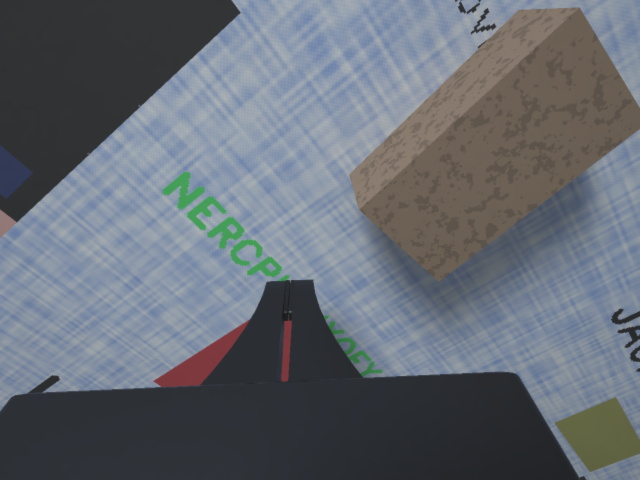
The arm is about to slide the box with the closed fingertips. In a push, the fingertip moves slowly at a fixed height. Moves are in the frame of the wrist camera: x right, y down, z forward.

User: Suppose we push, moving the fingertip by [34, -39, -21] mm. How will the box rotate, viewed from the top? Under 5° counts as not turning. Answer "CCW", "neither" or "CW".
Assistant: CW

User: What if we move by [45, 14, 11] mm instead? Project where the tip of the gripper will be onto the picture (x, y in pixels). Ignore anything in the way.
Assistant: [406, 316]
